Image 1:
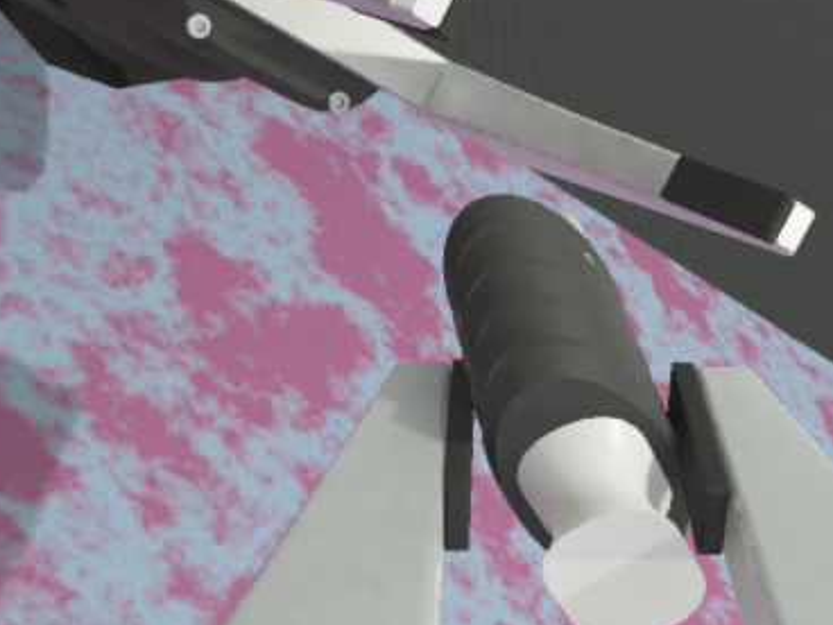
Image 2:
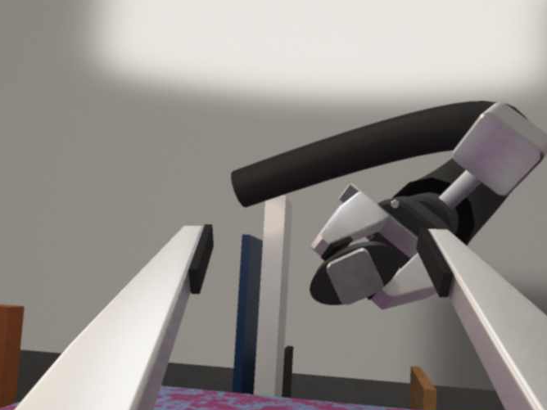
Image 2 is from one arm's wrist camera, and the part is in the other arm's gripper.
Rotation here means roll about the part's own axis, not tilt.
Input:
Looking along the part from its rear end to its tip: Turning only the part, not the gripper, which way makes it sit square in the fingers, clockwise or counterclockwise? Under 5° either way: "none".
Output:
Clockwise
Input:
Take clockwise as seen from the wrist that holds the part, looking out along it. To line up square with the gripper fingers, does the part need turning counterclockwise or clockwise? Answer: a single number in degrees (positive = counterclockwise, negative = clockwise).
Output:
-25
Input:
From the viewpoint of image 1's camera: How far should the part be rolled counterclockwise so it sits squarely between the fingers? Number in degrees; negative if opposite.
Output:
-25
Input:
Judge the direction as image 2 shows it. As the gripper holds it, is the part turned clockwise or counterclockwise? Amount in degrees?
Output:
Clockwise, 25°
